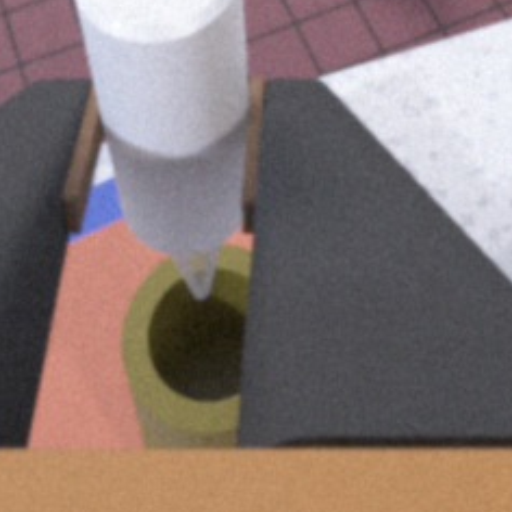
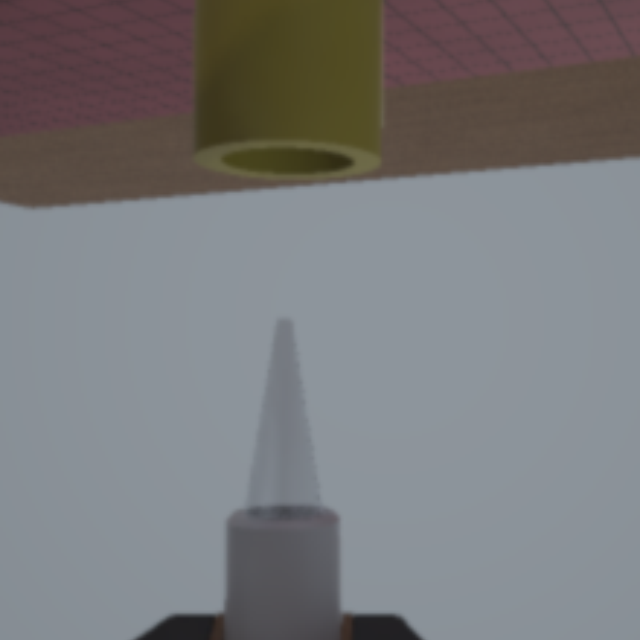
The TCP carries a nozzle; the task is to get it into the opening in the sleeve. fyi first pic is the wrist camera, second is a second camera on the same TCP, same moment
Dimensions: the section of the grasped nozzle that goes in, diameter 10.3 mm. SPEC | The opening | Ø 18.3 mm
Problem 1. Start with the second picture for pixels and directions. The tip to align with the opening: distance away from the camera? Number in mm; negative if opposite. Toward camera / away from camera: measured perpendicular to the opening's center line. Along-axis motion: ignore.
3.4

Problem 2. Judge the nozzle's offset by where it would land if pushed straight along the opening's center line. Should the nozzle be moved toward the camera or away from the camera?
away from the camera
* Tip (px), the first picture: (201, 290)
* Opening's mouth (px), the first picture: (211, 332)
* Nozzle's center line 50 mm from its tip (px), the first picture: (171, 74)
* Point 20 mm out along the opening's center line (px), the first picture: (203, 269)
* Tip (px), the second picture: (284, 318)
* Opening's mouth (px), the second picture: (288, 161)
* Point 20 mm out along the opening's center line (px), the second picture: (287, 306)
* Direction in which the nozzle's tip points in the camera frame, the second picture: [0.00, -1.00, 0.04]
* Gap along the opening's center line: 21.8 mm
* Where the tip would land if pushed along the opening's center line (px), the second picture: (285, 156)
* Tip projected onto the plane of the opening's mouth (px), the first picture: (210, 358)
